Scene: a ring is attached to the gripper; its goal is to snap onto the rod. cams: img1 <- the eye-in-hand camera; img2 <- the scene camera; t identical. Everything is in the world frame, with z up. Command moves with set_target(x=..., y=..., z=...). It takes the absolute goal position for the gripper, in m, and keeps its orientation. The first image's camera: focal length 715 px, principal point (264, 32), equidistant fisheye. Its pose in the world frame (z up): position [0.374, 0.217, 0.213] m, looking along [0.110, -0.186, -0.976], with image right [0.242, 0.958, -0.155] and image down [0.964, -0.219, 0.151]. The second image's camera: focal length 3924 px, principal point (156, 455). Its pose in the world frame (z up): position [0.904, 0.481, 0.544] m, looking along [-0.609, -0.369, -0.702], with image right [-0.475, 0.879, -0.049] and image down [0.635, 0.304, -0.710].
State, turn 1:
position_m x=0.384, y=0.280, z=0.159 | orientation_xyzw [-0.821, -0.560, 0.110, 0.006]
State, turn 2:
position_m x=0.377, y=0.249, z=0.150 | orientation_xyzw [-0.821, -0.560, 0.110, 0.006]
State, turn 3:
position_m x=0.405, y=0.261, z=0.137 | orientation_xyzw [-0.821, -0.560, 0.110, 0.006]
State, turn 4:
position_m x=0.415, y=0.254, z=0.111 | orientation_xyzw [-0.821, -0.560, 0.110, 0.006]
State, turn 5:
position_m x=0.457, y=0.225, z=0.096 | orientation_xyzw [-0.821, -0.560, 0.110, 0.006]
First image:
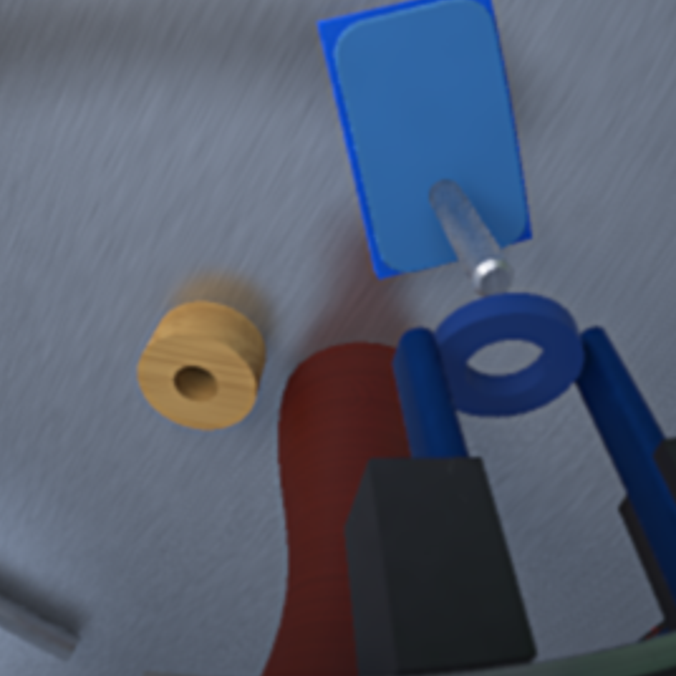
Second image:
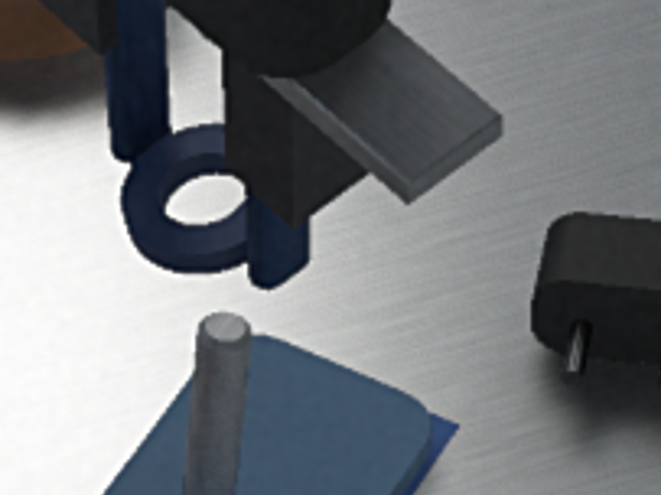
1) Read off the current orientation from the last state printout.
[-0.821, -0.560, 0.110, 0.006]
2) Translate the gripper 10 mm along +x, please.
set_target(x=0.467, y=0.225, z=0.096)
